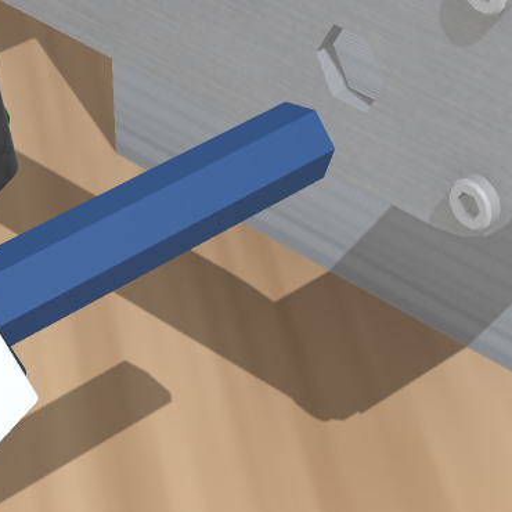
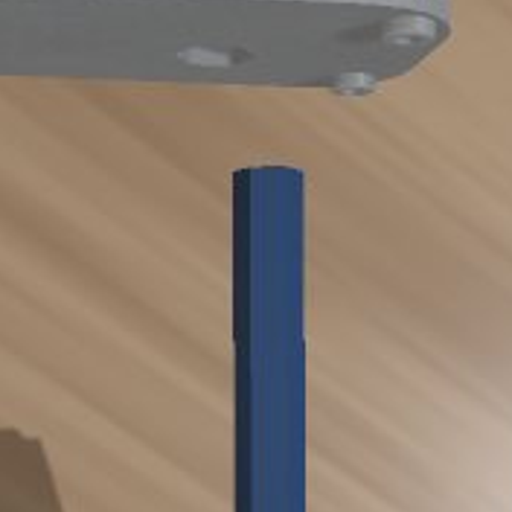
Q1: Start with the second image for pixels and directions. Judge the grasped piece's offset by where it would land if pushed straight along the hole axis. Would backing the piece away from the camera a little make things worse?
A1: Yes

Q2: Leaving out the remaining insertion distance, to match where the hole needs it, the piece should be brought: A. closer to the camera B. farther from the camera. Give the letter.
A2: A

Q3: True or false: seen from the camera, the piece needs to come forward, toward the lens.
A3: True

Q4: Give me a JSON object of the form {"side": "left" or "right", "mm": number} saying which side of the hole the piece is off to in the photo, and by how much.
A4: {"side": "right", "mm": 6}

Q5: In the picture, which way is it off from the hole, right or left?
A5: right

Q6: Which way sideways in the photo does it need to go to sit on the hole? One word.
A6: left
